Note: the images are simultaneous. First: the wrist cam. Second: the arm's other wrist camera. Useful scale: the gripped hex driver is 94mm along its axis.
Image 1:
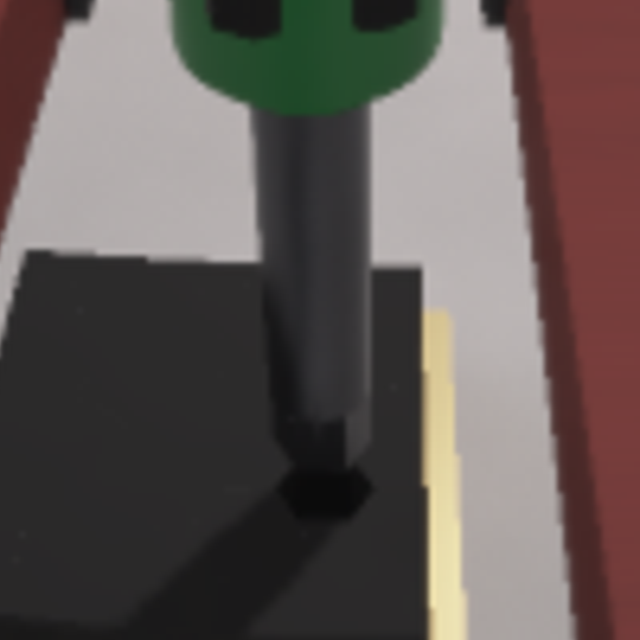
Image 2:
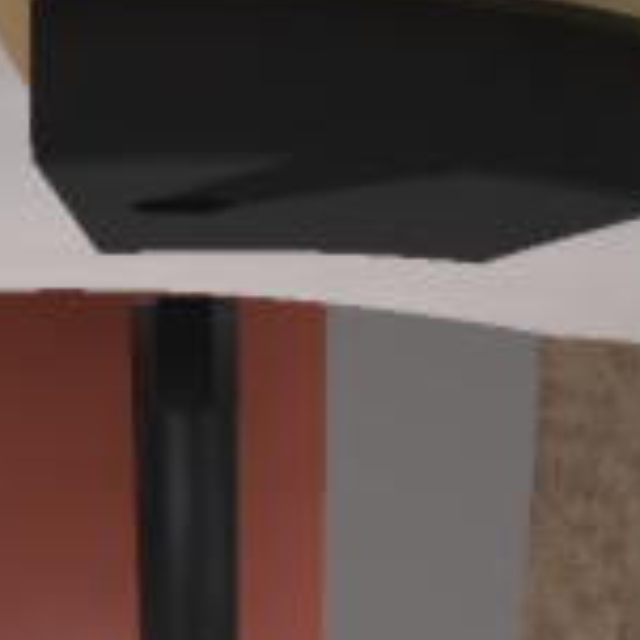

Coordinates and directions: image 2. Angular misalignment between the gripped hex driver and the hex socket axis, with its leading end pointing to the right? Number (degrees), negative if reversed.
0
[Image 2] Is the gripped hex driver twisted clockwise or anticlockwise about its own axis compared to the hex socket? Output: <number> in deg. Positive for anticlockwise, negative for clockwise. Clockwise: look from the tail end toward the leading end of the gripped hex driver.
0
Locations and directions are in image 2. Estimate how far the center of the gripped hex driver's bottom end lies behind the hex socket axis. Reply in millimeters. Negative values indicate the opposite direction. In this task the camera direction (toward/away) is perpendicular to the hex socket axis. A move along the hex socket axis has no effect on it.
0.0
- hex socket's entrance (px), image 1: (325, 488)
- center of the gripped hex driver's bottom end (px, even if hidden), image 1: (322, 442)
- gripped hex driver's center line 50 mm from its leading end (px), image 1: (308, 64)
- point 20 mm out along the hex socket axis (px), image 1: (320, 373)
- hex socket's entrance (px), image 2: (182, 206)
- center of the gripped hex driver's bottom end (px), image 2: (183, 299)
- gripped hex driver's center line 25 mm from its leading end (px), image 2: (188, 574)
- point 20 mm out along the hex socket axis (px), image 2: (185, 427)
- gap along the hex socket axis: 8.5 mm
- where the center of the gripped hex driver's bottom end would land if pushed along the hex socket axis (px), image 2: (182, 206)
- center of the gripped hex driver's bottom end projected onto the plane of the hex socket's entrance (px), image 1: (324, 488)
